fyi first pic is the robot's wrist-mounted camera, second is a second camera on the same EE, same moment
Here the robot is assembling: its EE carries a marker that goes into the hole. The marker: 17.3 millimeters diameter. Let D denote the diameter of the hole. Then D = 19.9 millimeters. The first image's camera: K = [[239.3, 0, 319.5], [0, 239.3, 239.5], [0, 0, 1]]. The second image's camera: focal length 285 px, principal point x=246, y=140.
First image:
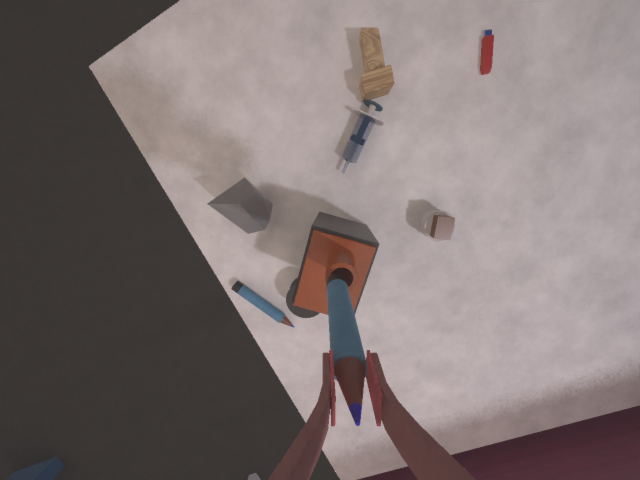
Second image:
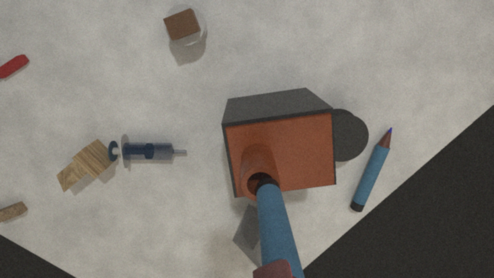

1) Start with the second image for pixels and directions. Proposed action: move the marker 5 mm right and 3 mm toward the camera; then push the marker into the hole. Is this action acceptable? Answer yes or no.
No. That move goes the wrong way. Tilt the marker's back end 4° away from the camera, pivoting on its leading end. Move the marker 5 mm left and 3 mm toward the camera. Then guide it straight in.
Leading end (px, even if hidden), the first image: x=336, y=282
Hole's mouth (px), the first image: x=341, y=278
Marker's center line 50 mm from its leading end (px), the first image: x=341, y=315
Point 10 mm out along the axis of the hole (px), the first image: x=341, y=283
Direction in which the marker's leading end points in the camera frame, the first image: [0.00, -0.26, 0.97]
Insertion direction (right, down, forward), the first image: [0.07, -0.24, 0.97]
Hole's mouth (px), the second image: x=260, y=184
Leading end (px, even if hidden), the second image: x=267, y=188
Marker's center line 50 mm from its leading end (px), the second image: x=274, y=226
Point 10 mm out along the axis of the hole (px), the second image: x=261, y=191
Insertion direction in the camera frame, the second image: [-0.01, -0.33, 0.94]
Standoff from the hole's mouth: 1 mm
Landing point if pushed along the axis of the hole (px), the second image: x=267, y=187
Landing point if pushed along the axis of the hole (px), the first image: x=336, y=282
